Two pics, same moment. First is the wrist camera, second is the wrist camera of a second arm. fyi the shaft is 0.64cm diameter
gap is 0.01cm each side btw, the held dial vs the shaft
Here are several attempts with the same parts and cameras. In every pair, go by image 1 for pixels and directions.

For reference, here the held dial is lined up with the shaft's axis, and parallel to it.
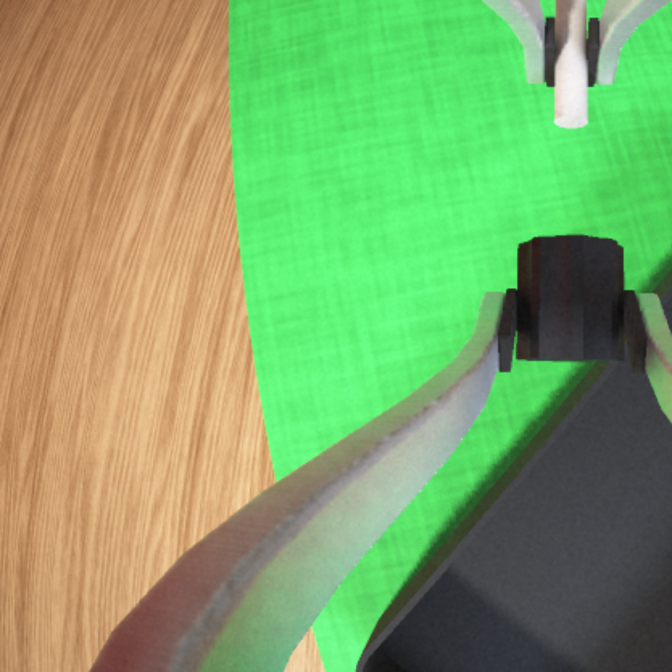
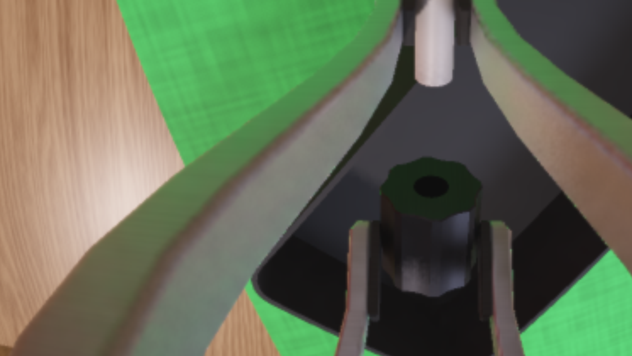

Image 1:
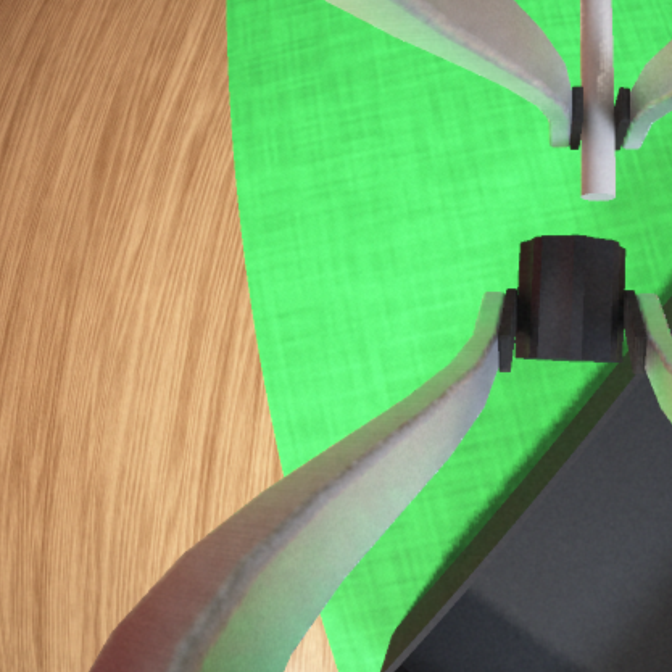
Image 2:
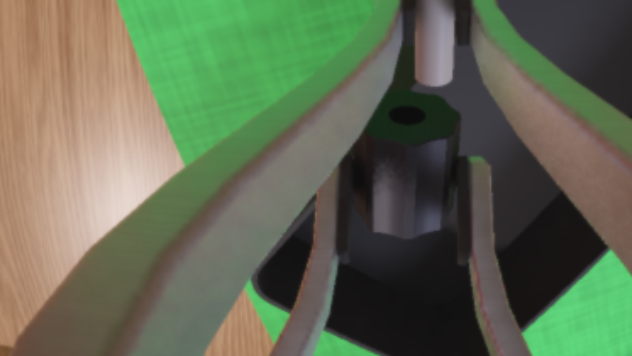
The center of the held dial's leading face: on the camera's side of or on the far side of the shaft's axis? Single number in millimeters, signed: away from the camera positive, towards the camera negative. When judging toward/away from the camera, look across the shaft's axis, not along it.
1.1

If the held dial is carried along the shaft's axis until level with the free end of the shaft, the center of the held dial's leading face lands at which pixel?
(573,198)

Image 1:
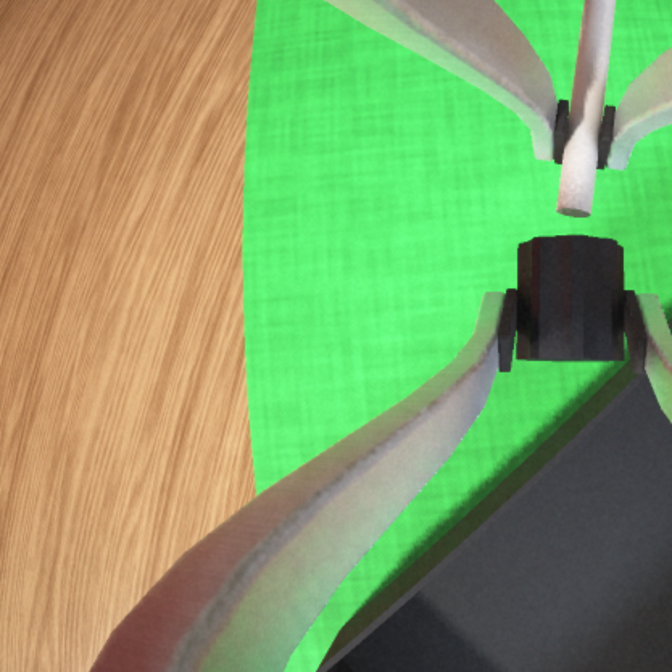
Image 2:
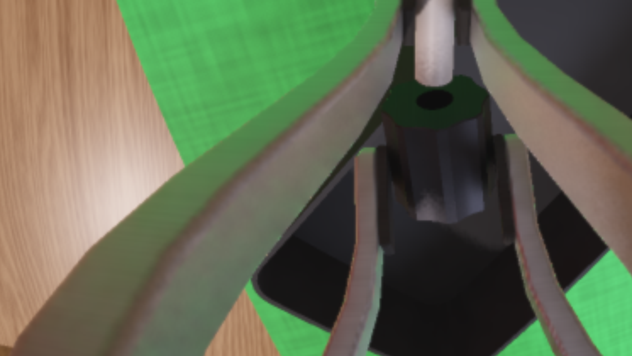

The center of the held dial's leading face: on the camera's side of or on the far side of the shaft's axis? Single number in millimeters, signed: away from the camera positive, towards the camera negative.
1.7

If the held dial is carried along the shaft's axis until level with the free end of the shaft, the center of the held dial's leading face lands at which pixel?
(574,215)
